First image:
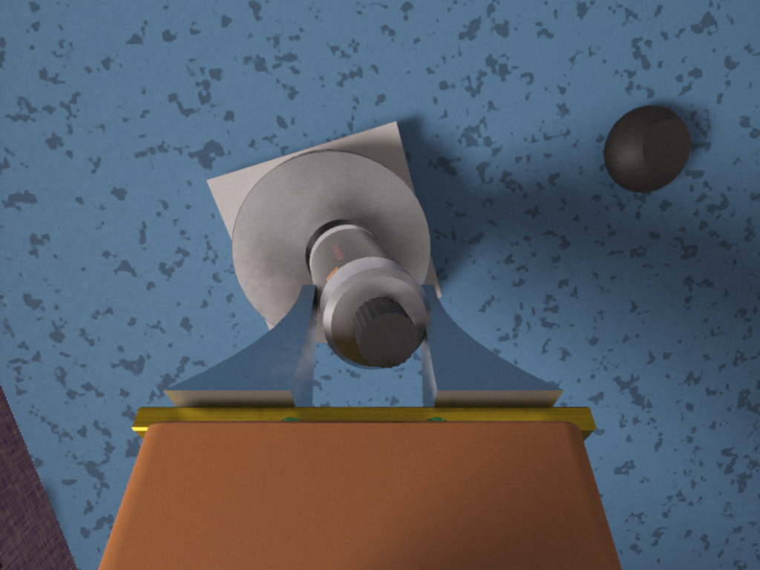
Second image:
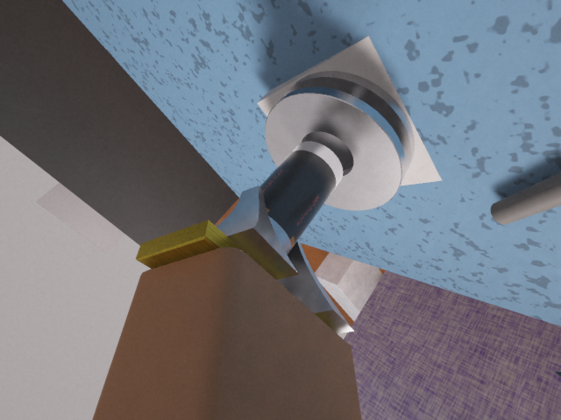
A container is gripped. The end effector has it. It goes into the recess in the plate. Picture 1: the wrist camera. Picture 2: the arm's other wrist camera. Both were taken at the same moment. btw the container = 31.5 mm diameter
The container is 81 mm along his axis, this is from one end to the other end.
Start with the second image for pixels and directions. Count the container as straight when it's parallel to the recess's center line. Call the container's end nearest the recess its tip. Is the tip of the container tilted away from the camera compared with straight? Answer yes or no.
yes
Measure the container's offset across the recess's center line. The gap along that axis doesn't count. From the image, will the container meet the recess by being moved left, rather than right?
No
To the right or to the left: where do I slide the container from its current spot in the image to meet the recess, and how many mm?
To the right, 1 mm
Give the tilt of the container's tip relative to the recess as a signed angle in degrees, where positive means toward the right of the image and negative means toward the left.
+4°
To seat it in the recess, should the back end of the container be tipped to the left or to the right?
right
